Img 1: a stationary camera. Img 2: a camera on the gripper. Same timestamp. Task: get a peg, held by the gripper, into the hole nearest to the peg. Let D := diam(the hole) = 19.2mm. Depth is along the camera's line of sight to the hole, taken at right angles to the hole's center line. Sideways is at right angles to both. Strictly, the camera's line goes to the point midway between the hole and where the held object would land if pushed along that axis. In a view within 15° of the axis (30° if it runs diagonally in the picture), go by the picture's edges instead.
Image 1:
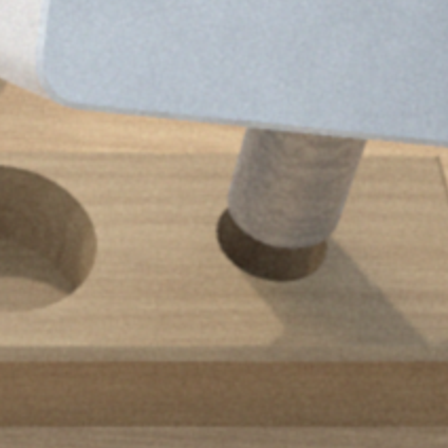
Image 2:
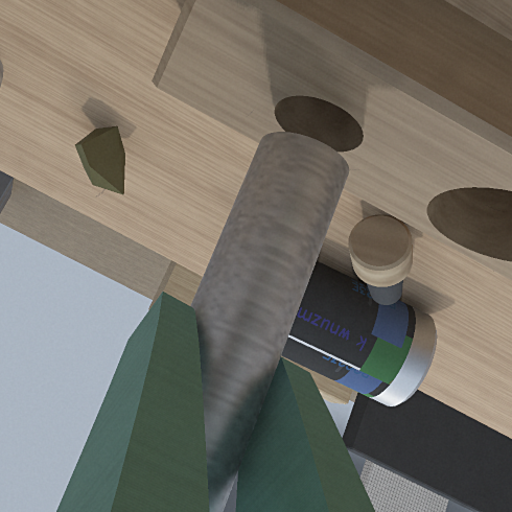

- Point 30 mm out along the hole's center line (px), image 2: (264, 252)
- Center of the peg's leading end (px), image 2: (303, 158)
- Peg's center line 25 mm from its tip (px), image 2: (259, 269)
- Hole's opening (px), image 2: (317, 125)
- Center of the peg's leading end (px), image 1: (283, 205)
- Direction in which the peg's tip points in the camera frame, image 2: [0.38, -0.88, 0.28]

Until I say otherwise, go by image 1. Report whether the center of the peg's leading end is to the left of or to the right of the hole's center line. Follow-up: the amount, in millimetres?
0.0 mm
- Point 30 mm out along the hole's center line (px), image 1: (318, 112)
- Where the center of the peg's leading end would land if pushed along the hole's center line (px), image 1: (271, 237)
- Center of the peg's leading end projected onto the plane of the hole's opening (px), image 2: (317, 125)
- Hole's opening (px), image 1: (271, 238)
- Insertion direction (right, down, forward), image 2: [0.40, -0.86, 0.31]
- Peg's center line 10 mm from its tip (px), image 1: (297, 162)

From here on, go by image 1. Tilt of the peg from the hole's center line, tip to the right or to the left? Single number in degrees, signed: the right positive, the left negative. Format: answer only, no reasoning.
2

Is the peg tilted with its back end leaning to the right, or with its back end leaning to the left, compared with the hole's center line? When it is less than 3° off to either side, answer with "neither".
neither
